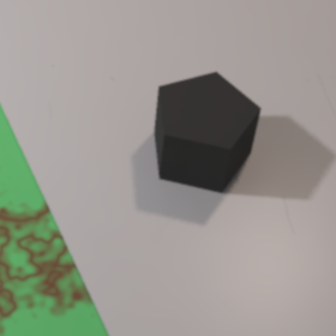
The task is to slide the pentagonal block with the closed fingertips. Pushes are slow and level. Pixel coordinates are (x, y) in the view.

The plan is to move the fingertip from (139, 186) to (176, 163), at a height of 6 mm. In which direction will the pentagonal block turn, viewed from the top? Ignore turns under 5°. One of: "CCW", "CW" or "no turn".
no turn
